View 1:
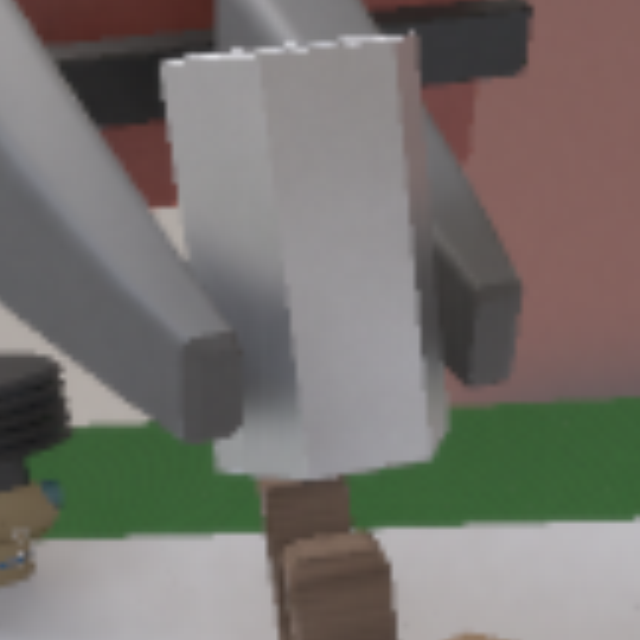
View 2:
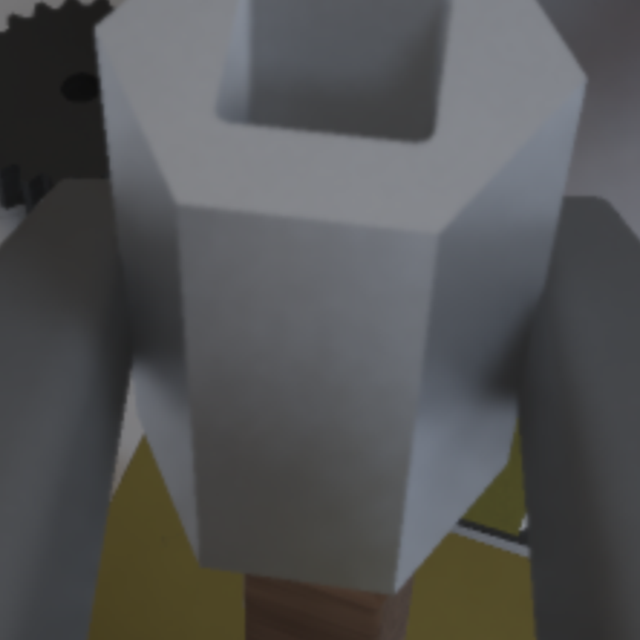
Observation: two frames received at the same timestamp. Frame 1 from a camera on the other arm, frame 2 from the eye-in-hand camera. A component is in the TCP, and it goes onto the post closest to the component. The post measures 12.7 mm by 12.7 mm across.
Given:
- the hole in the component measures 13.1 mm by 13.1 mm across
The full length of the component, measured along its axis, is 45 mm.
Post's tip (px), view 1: (333,544)
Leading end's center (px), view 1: (335,450)
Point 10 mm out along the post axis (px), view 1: (324,465)
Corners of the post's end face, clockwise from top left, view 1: (288,539), (369,528), (380,550), (295,562)
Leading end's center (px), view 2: (319,440)
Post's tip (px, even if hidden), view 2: (335,513)
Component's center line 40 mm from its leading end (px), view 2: (333,106)
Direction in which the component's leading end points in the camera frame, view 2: [0.05, 0.56, 0.82]
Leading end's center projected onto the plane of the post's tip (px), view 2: (316,510)
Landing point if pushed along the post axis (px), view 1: (346,542)
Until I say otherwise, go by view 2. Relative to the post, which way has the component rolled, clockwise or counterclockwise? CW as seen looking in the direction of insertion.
Counterclockwise
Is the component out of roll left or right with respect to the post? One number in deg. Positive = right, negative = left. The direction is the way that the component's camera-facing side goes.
+12
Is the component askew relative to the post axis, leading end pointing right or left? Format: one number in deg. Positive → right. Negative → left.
0
